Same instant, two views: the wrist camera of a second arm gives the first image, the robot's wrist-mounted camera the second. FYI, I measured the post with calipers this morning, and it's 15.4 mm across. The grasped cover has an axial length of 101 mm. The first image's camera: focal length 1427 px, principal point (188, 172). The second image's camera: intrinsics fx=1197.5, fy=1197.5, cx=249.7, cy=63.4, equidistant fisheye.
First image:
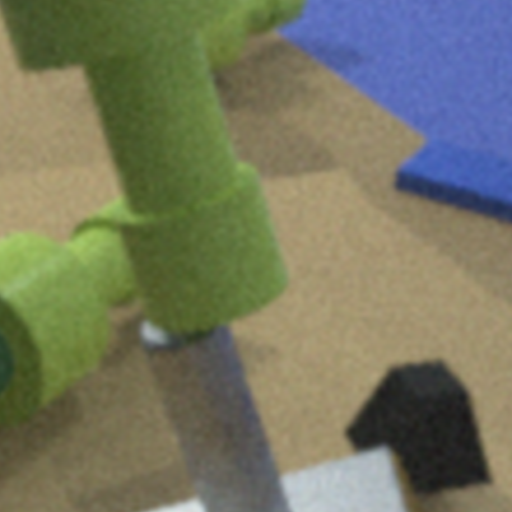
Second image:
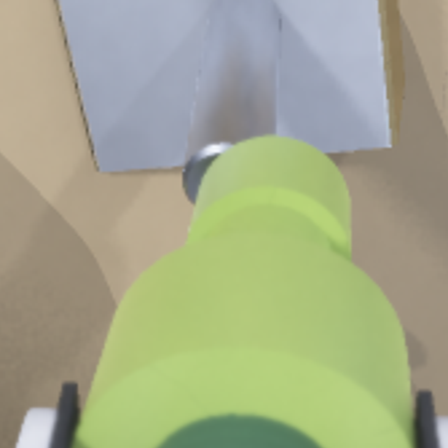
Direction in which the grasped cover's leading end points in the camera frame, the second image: [0.06, -0.32, 0.94]
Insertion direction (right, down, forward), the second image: [0.04, -0.50, 0.87]
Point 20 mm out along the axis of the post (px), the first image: (144, 222)
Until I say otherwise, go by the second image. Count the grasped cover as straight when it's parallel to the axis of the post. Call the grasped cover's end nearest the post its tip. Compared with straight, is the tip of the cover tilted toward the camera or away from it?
The tip is tilted 11° away from the camera.
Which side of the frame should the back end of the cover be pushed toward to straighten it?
Right
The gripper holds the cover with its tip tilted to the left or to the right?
The tip is tilted to the right.
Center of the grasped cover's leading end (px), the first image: (217, 299)
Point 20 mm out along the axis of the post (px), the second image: (219, 261)
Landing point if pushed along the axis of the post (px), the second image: (274, 193)
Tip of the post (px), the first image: (180, 320)
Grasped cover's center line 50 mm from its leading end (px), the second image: (255, 374)
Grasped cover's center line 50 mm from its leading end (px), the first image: (129, 18)
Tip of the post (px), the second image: (227, 185)
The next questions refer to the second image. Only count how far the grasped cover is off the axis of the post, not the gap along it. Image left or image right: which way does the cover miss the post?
Image right
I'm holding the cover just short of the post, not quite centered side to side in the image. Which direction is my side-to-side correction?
Leftward.
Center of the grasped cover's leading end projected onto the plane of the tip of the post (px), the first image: (223, 315)
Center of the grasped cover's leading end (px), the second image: (273, 205)
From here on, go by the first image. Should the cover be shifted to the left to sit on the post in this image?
Yes
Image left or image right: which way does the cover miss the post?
Image right
